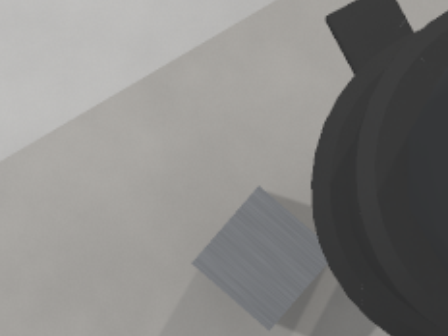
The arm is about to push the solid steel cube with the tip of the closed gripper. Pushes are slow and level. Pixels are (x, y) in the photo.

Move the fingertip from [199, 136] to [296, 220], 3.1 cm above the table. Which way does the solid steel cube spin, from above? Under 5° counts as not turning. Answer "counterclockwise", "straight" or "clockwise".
clockwise
